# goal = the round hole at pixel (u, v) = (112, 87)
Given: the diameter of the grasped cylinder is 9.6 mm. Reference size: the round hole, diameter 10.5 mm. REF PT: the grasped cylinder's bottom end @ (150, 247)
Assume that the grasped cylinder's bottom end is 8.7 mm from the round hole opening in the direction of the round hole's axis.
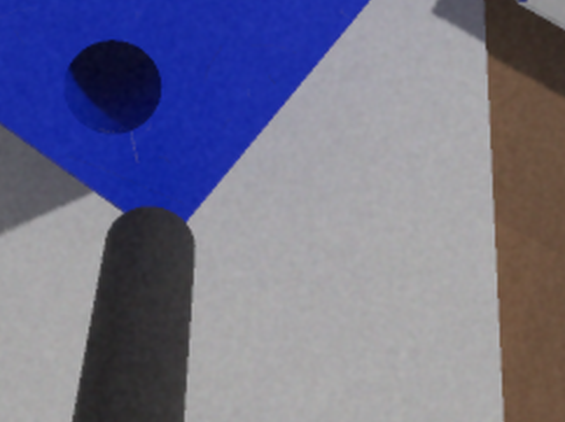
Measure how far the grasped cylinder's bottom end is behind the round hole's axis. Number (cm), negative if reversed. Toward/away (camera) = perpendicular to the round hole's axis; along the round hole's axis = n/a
1.5

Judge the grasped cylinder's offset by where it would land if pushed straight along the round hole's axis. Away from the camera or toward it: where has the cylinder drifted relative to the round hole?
Away from it

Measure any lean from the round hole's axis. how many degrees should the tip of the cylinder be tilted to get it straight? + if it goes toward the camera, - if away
-3°

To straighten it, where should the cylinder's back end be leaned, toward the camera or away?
It should be leaned toward the camera.

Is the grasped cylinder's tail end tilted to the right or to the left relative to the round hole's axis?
Left

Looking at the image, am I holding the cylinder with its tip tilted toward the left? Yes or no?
No
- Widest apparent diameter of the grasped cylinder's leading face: 91 px
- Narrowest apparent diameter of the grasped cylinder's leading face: 82 px
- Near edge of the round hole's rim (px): (112, 40)
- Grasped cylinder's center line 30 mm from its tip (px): (132, 386)
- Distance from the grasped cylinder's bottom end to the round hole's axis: 1.6 cm
